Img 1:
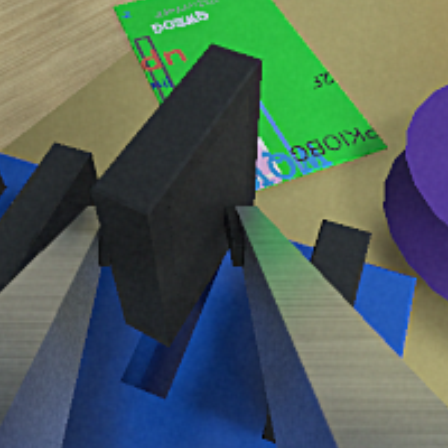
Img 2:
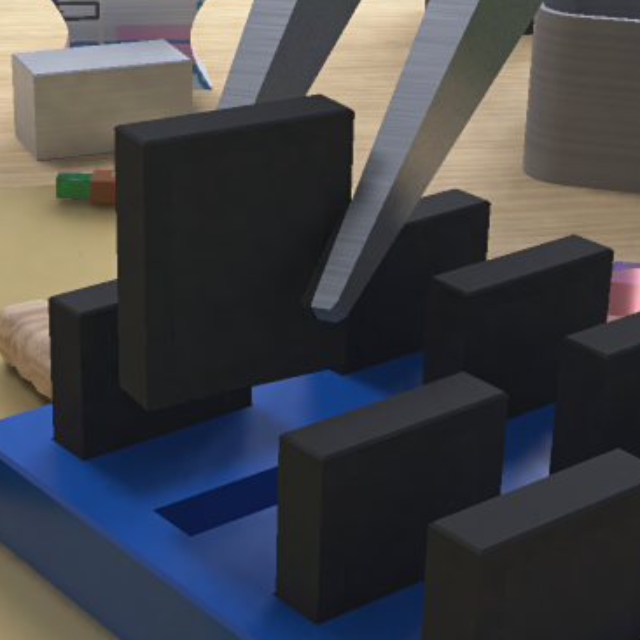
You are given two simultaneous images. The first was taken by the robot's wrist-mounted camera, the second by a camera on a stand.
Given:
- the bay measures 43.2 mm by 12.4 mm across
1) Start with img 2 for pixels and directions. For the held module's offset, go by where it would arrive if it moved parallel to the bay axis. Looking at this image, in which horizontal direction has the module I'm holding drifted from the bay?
To the left.
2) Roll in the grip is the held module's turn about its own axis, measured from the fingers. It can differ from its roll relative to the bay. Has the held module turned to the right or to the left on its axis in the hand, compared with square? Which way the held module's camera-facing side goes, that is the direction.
Left
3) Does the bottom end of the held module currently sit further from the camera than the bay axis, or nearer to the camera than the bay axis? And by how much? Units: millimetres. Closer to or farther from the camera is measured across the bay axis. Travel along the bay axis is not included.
Further, 1.6 mm
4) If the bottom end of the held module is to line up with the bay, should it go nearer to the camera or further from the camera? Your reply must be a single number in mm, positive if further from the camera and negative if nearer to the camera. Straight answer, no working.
-1.6
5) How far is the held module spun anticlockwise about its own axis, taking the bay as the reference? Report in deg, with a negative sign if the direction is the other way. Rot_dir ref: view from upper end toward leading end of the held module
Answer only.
-8
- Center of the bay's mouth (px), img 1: [175, 314]
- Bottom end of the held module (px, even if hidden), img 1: [194, 263]
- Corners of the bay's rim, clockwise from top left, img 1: [184, 242], [224, 255], [165, 399], [120, 381]
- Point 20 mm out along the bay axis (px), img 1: [171, 276]
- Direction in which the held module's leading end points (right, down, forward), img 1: [0.06, 0.67, 0.74]
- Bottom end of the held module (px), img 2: [233, 377]
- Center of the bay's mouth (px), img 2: [262, 490]
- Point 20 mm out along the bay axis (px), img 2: [263, 397]
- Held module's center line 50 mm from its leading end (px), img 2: [236, 121]
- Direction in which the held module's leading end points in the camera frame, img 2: [0.00, 0.90, 0.43]
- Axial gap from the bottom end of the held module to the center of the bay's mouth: 23.2 mm
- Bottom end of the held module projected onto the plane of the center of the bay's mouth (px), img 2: [232, 486]
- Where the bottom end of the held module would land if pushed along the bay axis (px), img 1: [197, 308]
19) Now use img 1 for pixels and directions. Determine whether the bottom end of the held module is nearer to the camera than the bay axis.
No
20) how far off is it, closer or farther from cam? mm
farther, 1.0 mm
